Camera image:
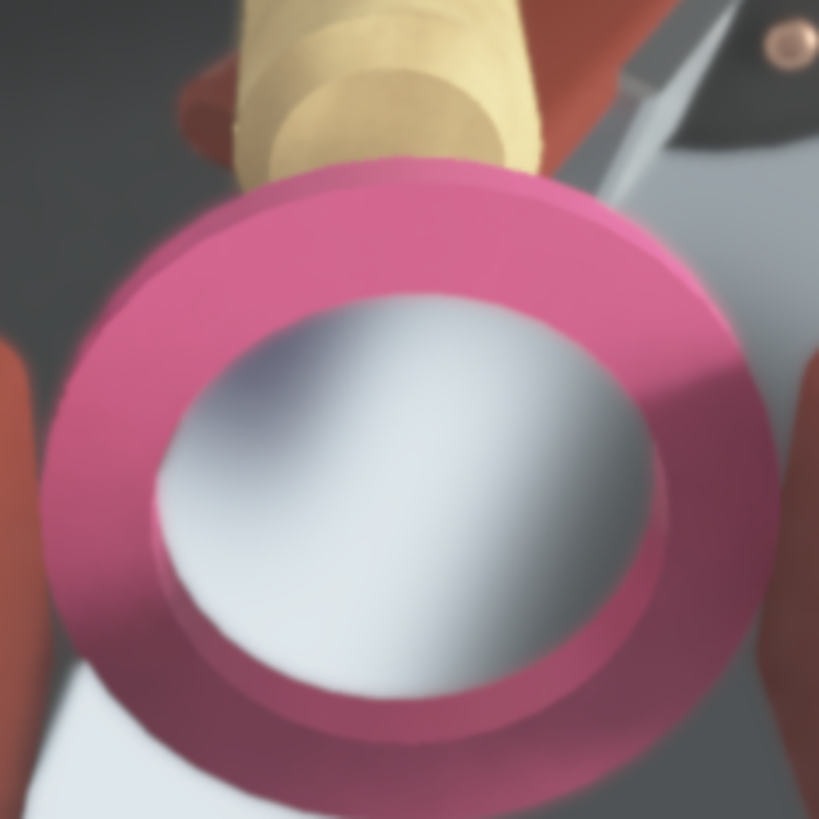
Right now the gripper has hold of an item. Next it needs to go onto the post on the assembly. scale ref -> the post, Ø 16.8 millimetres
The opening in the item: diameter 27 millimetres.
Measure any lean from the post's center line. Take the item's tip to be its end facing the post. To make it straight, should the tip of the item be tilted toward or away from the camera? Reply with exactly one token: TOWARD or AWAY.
TOWARD
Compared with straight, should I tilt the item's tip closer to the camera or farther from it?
Closer to the camera.
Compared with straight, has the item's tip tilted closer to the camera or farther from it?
Farther from the camera.
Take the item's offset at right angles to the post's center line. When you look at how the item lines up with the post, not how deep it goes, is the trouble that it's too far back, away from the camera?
Yes
